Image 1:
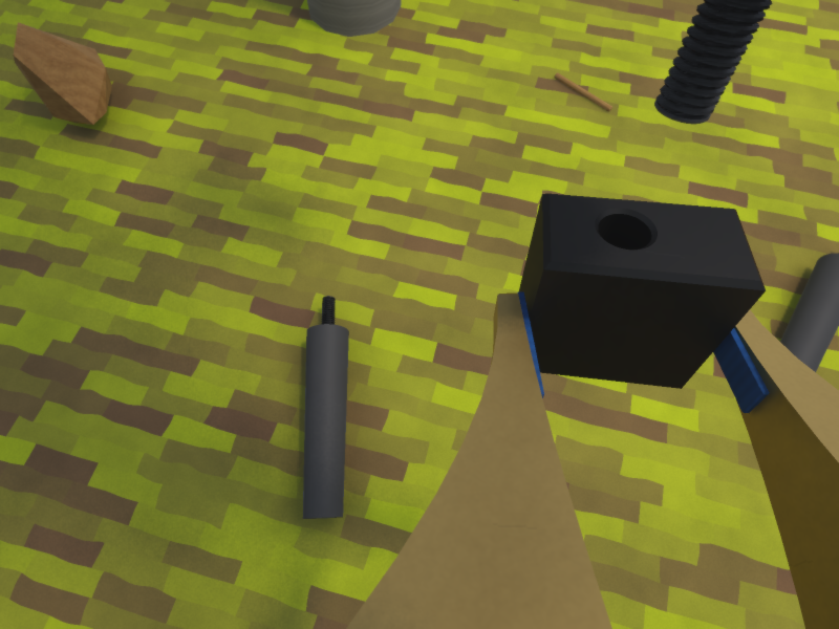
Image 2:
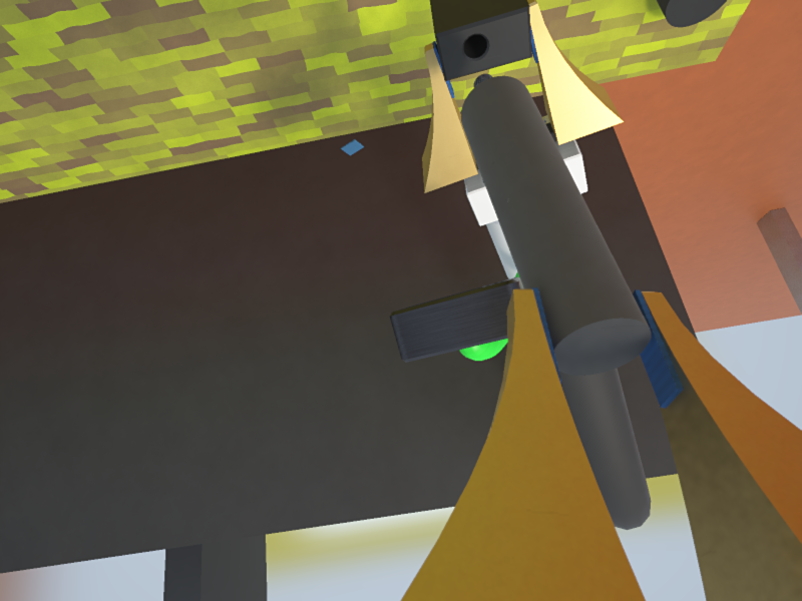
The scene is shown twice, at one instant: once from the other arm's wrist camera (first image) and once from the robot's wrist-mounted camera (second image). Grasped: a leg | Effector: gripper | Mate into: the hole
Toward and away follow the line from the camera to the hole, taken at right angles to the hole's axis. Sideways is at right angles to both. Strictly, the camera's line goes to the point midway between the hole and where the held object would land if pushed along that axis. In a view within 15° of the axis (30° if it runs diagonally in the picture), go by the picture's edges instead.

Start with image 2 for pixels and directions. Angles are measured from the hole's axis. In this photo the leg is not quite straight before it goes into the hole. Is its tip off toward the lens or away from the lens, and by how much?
Away from the lens, 5°
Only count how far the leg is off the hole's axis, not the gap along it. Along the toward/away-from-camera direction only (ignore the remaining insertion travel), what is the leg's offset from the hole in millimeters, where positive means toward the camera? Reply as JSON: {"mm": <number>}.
{"mm": -1.4}
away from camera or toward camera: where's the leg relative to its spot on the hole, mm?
away from camera, 1.4 mm
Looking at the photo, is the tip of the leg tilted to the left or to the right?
To the left.
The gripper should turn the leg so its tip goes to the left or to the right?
So the tip goes to the right.
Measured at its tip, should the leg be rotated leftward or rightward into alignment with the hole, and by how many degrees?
Rightward, 5°
